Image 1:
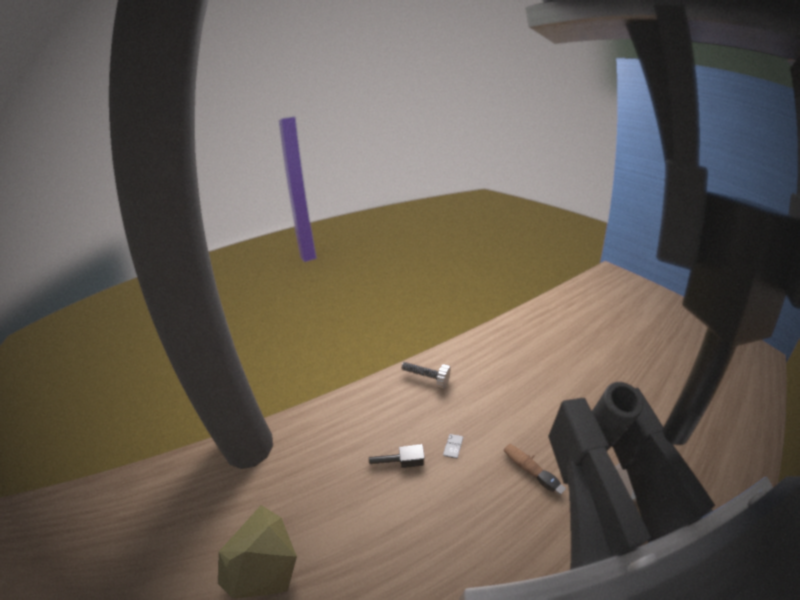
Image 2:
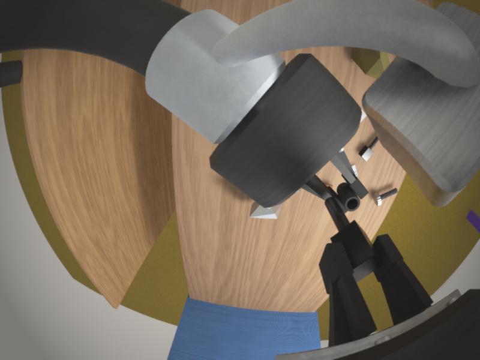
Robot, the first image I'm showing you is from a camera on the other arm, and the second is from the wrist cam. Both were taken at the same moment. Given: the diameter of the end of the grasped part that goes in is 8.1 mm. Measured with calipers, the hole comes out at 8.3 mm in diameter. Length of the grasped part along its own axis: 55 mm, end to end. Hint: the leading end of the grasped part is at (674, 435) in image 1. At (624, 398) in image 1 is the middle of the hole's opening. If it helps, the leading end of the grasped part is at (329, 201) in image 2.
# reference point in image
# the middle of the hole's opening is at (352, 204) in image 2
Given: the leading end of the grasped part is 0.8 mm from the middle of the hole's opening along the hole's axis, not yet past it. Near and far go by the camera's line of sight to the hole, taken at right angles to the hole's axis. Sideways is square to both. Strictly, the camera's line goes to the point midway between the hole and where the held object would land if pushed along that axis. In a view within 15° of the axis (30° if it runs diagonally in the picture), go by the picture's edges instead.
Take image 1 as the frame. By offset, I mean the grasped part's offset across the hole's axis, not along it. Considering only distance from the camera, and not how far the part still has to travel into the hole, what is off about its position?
It is too far from the camera
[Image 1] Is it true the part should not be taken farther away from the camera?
Yes
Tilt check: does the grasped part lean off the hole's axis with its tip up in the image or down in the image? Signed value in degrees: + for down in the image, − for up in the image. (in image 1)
12
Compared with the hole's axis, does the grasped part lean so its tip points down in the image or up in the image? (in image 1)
down
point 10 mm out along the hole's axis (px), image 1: (641, 373)
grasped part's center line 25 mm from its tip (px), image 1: (717, 350)
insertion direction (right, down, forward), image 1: [0.07, 0.78, 0.62]
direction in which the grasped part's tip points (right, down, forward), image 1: [0.09, 0.90, 0.43]
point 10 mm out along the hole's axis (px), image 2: (356, 211)
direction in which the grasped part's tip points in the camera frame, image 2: [0.03, -0.49, 0.87]
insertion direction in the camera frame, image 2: [0.22, -0.37, 0.90]
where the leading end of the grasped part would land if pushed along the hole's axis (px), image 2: (329, 200)
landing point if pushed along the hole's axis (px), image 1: (673, 436)
